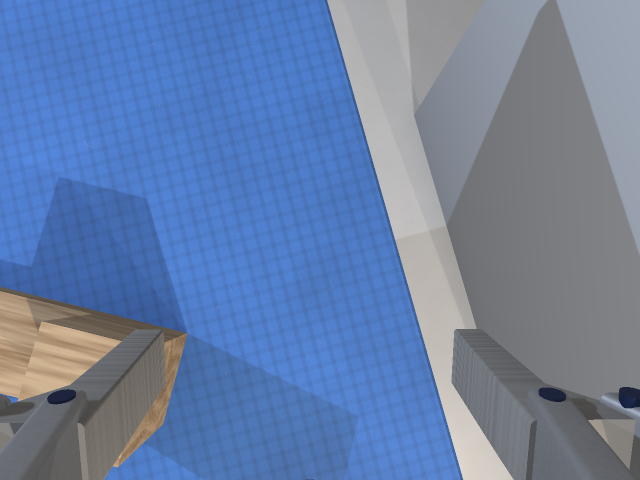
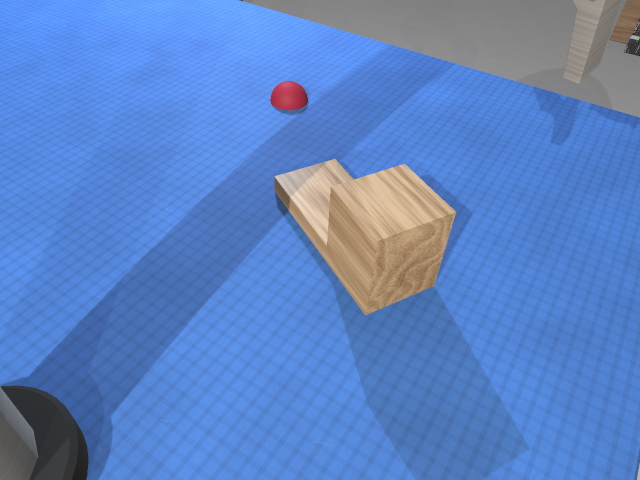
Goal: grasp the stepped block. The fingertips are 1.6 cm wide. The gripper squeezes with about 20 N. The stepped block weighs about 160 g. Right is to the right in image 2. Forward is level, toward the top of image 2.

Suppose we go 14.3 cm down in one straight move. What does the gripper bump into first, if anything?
Nothing
